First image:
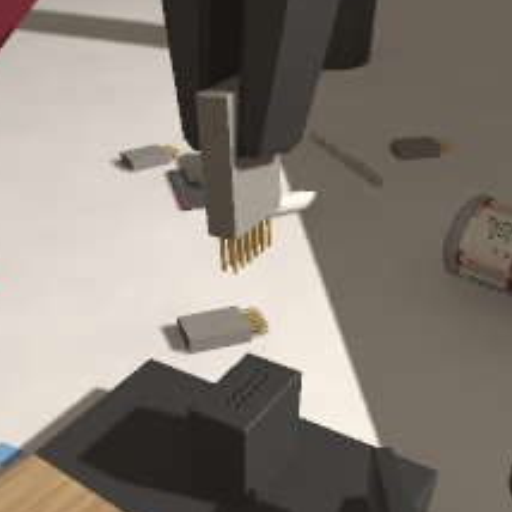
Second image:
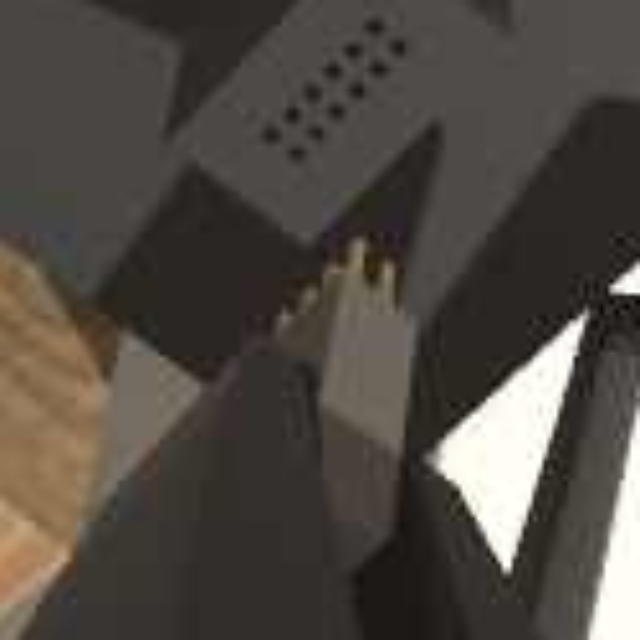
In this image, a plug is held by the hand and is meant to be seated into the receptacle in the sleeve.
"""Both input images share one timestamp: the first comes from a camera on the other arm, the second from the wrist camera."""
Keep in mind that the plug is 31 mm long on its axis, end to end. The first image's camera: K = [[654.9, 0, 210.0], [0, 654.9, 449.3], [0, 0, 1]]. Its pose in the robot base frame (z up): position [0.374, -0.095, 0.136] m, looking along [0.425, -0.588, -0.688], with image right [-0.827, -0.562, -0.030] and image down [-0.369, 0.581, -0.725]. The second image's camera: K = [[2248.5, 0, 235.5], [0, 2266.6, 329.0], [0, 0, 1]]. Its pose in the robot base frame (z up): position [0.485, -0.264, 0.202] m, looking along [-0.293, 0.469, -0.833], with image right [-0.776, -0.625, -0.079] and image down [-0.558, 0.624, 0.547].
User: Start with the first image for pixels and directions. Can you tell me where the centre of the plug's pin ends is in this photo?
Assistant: [247, 258]
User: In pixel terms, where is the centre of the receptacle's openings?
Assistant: [246, 388]
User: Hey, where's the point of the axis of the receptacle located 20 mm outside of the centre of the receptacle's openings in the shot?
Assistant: [247, 313]
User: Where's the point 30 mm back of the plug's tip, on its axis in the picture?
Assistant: [238, 88]
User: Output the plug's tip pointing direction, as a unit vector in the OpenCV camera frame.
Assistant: [0.09, 0.75, 0.66]
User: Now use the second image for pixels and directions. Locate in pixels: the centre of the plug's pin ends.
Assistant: [312, 316]
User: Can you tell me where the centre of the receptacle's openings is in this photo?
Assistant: [333, 92]
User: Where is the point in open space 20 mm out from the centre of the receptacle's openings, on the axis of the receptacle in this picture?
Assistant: [322, 220]
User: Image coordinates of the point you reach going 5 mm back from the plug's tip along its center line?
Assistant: [304, 354]
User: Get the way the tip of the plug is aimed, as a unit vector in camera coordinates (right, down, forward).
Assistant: [0.13, -0.51, 0.85]
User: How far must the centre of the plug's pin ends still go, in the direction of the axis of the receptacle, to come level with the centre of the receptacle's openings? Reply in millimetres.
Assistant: 32.6 mm
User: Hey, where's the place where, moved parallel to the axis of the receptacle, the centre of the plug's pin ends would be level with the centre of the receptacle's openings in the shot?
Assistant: [332, 93]
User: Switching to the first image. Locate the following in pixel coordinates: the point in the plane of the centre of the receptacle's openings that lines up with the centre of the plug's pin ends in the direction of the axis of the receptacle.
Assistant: [246, 388]
